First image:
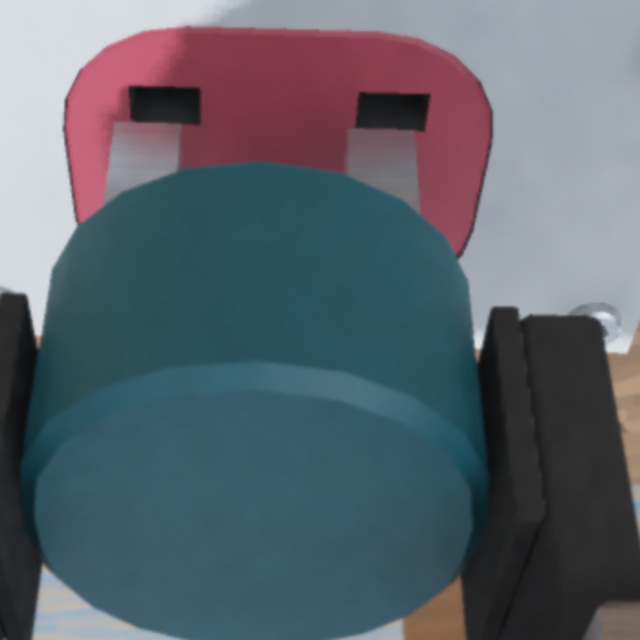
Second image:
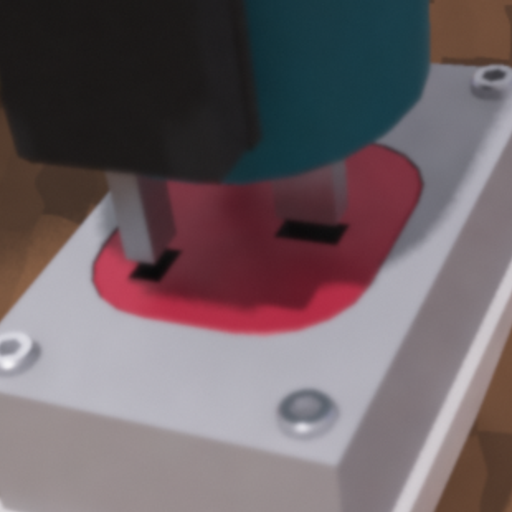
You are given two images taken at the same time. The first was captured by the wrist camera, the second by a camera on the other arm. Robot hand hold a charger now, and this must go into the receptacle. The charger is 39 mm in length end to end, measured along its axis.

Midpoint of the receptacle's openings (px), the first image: (275, 182)
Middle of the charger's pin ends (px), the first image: (261, 211)
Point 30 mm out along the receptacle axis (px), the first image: (270, 415)
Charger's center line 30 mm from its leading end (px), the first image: (255, 451)
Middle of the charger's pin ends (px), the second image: (257, 208)
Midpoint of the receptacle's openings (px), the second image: (257, 223)
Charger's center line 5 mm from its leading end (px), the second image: (252, 173)
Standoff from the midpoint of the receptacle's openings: 3.3 mm
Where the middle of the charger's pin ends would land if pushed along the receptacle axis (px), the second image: (260, 230)
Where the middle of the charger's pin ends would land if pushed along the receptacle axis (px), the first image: (262, 188)
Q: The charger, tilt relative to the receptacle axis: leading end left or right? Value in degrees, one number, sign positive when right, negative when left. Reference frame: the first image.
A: 0
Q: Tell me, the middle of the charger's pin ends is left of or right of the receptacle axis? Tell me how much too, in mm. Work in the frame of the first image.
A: Left, 1.4 mm
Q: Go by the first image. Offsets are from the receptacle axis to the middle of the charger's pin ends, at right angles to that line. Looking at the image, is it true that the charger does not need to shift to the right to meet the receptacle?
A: No
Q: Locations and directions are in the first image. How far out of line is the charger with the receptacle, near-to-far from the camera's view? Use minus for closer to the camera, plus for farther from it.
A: +0.9 mm
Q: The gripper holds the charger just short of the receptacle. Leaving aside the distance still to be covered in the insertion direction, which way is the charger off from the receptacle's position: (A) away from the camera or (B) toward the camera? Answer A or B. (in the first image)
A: A
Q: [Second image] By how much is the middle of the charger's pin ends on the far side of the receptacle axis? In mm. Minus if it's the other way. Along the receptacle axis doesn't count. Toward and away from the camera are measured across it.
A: -1.6
